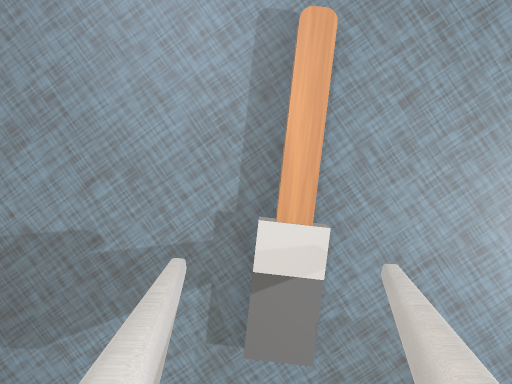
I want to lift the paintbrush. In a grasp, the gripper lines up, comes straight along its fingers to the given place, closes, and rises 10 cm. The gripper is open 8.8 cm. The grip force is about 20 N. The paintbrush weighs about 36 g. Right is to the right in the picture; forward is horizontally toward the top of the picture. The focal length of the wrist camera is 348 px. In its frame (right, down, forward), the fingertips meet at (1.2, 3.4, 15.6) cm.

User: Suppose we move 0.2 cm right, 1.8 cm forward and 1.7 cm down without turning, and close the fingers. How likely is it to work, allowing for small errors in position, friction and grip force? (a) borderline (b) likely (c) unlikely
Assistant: a
